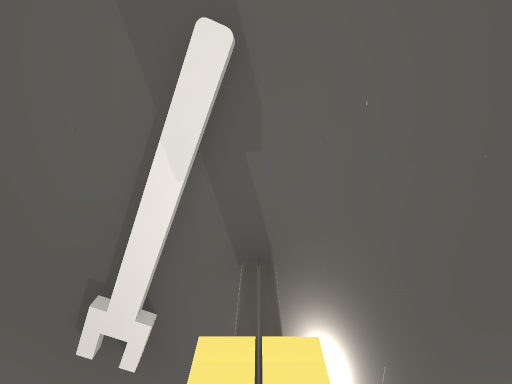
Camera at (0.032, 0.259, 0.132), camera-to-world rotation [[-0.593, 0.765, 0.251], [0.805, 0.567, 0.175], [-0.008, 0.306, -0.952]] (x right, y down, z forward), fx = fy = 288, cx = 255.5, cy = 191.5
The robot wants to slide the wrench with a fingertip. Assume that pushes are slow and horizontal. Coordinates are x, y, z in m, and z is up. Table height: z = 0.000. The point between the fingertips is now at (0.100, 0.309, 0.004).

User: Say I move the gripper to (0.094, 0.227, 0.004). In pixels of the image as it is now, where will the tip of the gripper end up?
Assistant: (123, 170)

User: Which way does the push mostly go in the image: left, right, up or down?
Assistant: left

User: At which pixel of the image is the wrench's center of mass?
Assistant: (149, 236)

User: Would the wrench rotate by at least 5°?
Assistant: Yes.

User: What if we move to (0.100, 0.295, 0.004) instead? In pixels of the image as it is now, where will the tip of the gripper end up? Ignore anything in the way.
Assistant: (236, 259)
